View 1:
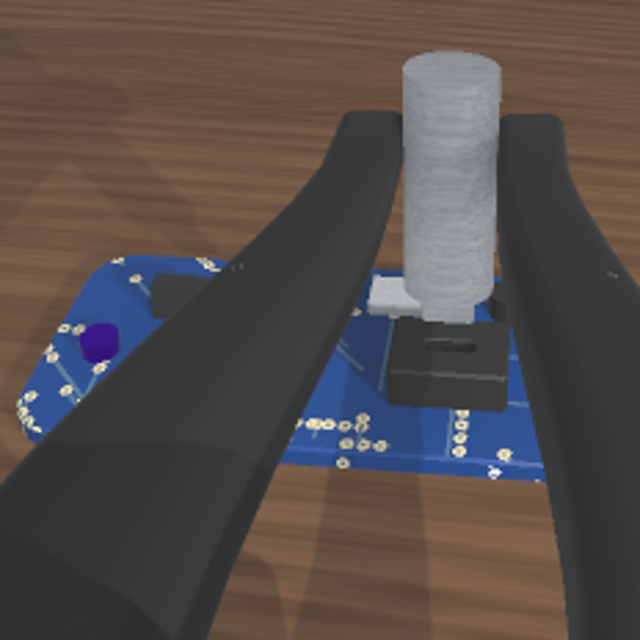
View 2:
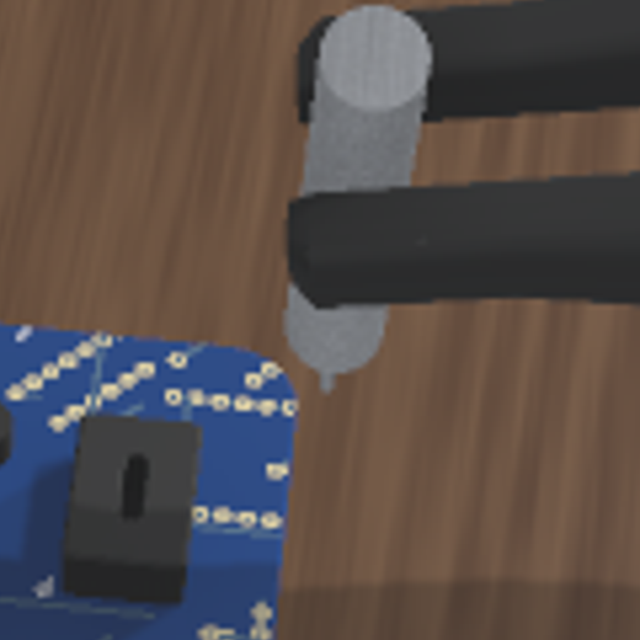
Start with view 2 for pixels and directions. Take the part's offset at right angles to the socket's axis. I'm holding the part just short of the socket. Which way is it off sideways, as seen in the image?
Right.
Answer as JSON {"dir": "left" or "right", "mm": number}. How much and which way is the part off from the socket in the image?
{"dir": "right", "mm": 16.9}
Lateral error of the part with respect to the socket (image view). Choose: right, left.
Right
